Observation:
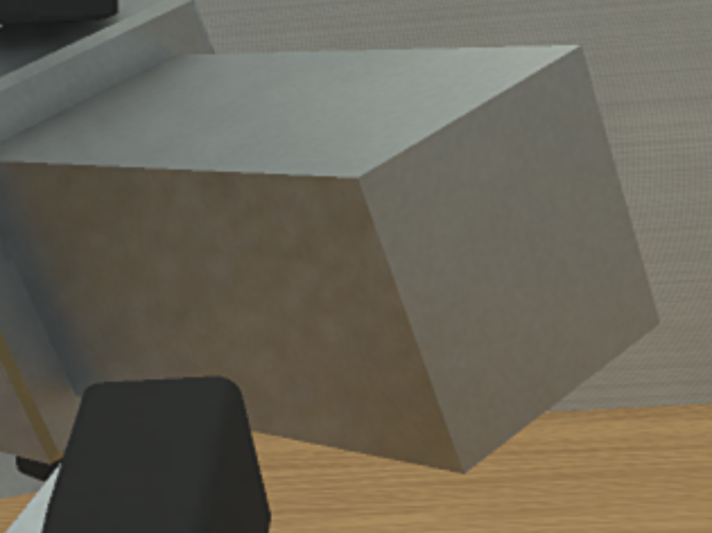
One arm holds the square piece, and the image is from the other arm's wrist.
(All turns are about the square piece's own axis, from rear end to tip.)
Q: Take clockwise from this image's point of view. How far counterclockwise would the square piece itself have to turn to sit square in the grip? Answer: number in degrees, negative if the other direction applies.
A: -20

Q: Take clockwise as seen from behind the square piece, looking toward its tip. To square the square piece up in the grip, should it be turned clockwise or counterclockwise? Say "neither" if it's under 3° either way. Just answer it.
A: counterclockwise

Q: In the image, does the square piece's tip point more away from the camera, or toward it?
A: toward
